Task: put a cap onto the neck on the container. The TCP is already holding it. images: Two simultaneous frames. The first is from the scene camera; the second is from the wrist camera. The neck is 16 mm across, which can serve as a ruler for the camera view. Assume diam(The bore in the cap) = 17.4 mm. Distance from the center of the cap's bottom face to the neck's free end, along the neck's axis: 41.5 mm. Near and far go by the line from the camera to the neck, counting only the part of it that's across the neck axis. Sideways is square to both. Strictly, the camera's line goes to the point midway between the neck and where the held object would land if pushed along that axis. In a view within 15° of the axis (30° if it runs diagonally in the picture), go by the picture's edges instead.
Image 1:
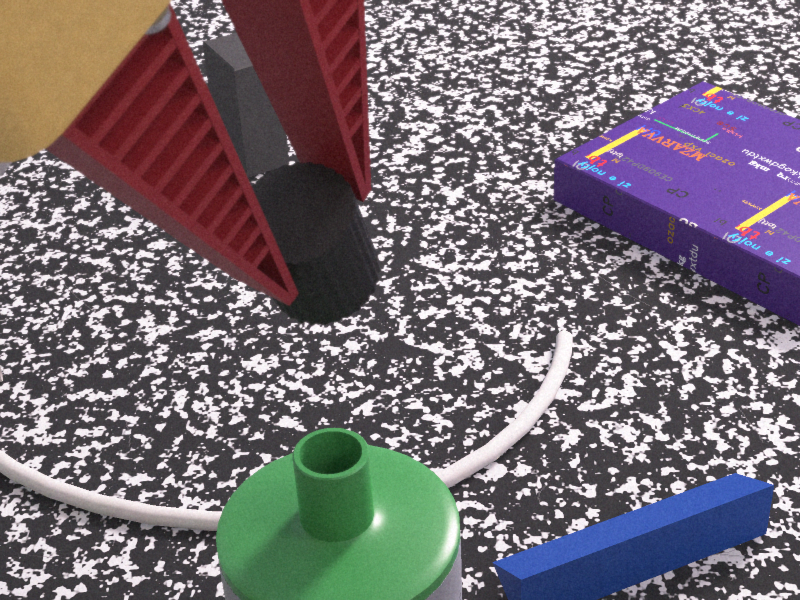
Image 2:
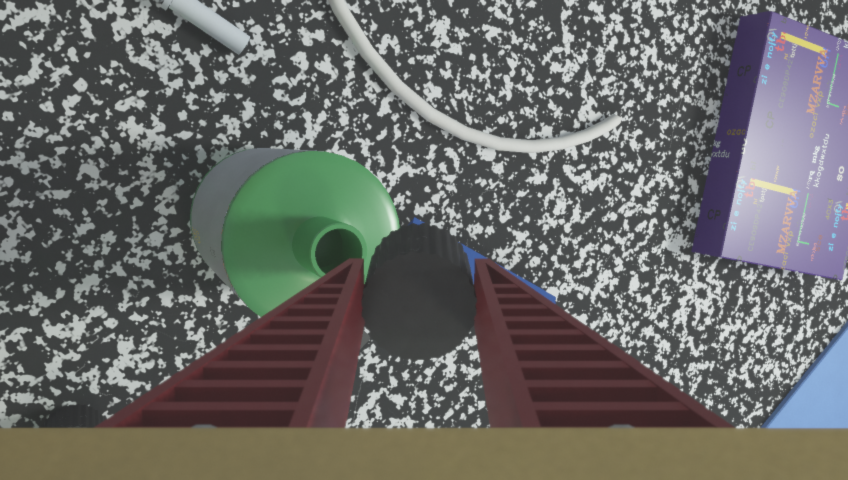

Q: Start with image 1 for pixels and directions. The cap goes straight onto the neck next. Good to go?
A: No. Tilt the cap's rear end 11° right and 23° away from the camera, pivoting on its leading end. Move the cap 2.2 mm left and 4.5 mm towards the camera. Then guide it straight on.

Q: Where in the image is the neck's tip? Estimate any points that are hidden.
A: (330, 452)

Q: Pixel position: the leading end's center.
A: (324, 275)

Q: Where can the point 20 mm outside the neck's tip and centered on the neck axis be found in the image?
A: (323, 377)

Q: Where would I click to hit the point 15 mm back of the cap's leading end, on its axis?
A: (305, 234)

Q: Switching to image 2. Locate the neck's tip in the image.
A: (339, 253)

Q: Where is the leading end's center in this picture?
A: (419, 271)

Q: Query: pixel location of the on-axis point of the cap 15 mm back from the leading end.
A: (419, 294)

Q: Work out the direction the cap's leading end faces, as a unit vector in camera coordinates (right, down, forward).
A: [0.00, -0.26, 0.97]

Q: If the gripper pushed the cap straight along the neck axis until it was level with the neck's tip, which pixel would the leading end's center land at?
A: (356, 246)

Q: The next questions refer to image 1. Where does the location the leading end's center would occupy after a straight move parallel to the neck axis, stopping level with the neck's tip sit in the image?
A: (339, 436)

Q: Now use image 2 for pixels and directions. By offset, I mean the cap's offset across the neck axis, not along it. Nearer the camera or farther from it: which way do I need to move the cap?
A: Nearer the camera.

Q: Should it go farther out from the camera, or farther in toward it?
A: Farther in toward the camera, 3.7 mm.
